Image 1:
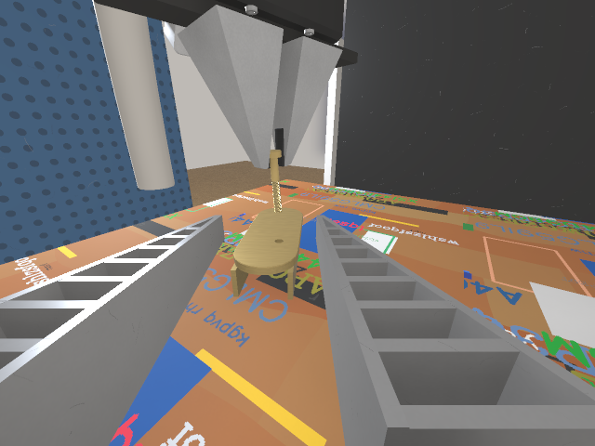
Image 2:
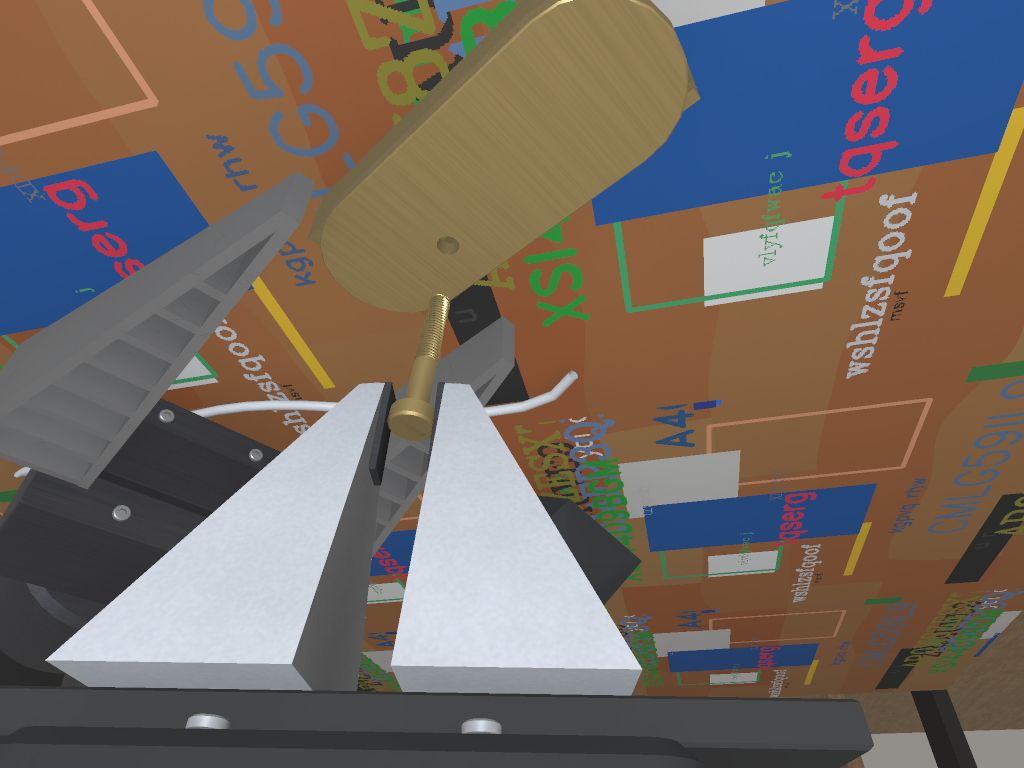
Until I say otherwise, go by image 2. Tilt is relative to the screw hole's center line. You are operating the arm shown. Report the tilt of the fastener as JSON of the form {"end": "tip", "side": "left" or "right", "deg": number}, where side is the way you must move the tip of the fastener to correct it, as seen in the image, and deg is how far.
{"end": "tip", "side": "left", "deg": 4}
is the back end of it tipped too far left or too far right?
left
